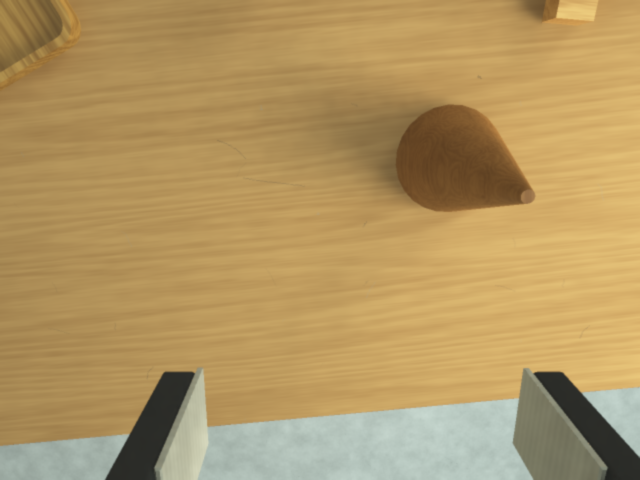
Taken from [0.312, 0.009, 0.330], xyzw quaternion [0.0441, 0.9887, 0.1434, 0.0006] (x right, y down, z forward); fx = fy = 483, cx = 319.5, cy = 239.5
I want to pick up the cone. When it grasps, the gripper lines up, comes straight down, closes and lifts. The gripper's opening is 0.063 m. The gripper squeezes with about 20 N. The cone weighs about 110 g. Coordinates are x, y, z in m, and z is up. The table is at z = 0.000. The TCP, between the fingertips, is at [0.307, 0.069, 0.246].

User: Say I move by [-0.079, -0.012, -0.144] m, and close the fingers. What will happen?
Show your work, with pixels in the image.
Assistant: Open fingertips: [431, 186] and [562, 187]
Their height above the table: 0.102 m
Way in: clear.
The fingers overlap it by 0.025 m from their tips.
Width at the pads: 0.019 m
Once gripped, the pads press on it about 15° from head-on.
Weight: about 110 g
Center of mass: [464, 166], 0.000 m horizontally from the middle of where it's gripped
The pads can hold that.
Answer: It's held firmly, and lifts cleanly.

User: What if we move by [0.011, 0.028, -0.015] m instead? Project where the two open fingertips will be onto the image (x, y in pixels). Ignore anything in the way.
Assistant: [193, 468] and [445, 468]

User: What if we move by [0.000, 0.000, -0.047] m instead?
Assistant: [240, 308] and [453, 308]

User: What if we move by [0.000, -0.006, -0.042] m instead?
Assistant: [234, 297] and [458, 298]
